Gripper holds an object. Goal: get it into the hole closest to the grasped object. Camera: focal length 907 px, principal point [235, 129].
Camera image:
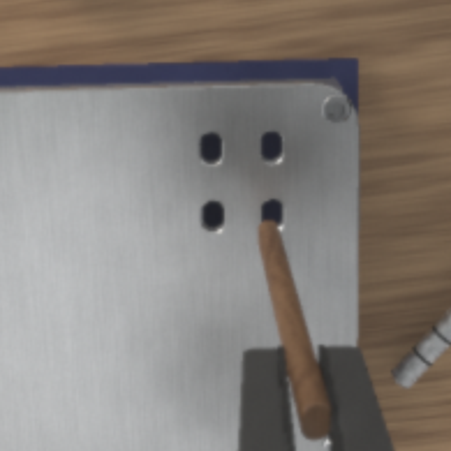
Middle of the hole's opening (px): [272, 215]
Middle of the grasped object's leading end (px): [268, 234]
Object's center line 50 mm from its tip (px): [301, 365]
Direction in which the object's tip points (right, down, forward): [-0.08, -0.35, 0.93]
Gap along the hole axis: 4.6 mm
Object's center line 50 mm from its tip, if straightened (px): [281, 335]
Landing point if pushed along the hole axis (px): [267, 227]

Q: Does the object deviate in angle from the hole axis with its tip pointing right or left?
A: Left

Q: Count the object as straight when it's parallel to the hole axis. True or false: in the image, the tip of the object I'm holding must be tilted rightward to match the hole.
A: True

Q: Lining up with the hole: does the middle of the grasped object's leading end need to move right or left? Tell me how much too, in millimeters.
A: Right, 1.6 mm

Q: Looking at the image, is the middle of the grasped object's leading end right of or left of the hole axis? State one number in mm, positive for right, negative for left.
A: -1.6

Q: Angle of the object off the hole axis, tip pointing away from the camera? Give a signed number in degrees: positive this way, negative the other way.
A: -7

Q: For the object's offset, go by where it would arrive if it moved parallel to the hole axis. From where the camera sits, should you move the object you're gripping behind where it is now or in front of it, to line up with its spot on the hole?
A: In front
